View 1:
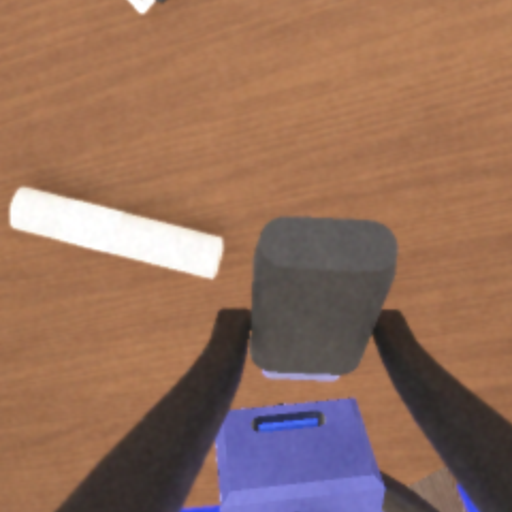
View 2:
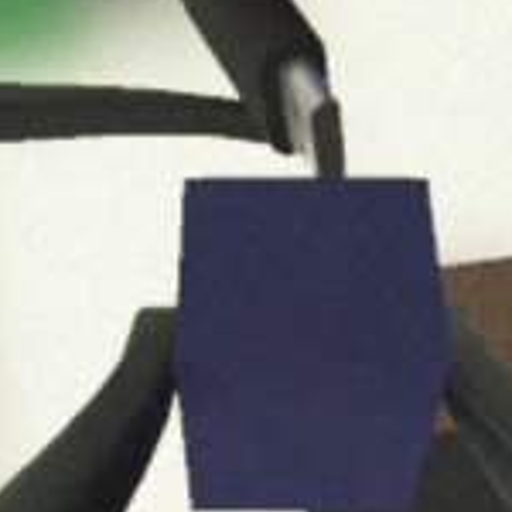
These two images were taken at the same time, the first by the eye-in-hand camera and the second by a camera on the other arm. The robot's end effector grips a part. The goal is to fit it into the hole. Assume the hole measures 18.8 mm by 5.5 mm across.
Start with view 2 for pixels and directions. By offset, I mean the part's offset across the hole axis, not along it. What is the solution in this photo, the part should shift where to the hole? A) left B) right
B
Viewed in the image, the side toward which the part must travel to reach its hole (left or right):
Right
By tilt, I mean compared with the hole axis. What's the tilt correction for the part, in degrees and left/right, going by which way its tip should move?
24° left
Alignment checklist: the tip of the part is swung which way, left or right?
right
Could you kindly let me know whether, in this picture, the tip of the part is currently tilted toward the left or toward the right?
The tip is tilted toward the right.
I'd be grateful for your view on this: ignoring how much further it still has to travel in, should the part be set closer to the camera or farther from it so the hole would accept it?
farther
